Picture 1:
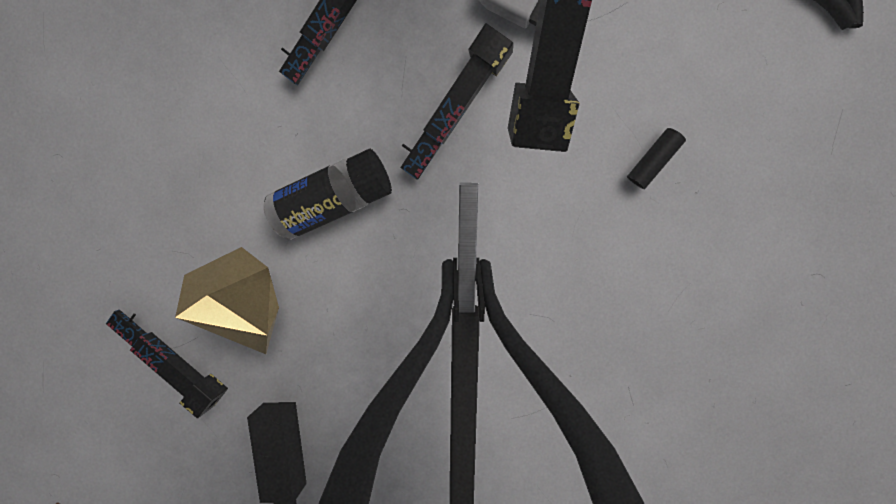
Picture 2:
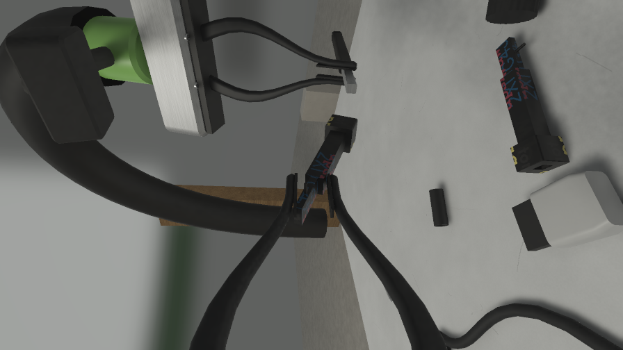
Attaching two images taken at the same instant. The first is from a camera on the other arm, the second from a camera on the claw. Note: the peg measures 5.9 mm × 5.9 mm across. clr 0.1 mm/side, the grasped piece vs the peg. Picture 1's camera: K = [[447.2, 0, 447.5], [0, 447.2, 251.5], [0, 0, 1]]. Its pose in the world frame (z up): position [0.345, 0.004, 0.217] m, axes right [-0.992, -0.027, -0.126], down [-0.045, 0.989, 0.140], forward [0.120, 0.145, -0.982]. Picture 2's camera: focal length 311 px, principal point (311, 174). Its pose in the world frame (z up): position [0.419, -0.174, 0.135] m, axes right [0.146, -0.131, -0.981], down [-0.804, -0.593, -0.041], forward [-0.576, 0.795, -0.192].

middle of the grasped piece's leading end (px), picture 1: (536, 139)
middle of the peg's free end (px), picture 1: (468, 183)
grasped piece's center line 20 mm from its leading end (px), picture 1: (551, 67)
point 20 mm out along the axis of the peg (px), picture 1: (470, 116)
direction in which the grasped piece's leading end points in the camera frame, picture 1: [-0.09, 0.81, 0.57]
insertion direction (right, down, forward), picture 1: [-0.01, 0.96, 0.28]
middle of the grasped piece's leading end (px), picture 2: (343, 127)
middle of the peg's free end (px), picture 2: (351, 88)
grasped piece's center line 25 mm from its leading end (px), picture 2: (332, 150)
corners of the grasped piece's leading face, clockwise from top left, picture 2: (331, 113), (358, 118), (355, 141), (330, 136)
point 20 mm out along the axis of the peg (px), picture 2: (355, 101)
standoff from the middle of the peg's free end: 13.7 mm
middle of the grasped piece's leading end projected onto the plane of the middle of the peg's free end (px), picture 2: (342, 117)
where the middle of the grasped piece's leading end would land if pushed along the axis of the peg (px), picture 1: (533, 186)

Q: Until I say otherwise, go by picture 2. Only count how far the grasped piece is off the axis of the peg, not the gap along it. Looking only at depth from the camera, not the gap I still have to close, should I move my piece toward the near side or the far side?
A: Toward the near side.

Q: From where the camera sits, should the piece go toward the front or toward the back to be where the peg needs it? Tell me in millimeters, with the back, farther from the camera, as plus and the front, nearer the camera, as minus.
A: -17.1 mm

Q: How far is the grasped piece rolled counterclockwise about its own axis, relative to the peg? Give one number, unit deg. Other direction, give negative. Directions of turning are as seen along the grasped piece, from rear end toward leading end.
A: 1

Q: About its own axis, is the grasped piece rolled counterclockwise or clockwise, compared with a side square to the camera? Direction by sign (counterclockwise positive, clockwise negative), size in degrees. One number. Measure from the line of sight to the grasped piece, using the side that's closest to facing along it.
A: 19

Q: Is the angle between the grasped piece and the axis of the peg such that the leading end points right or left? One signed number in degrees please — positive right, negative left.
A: 20

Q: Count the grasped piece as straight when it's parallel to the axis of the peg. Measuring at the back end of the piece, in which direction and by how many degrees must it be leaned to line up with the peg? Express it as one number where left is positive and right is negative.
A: -20°

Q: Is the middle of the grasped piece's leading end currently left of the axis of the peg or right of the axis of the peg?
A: left

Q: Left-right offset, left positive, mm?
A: 9.7 mm

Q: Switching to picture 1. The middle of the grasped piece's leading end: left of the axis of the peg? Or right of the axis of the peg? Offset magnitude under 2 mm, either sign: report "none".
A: right
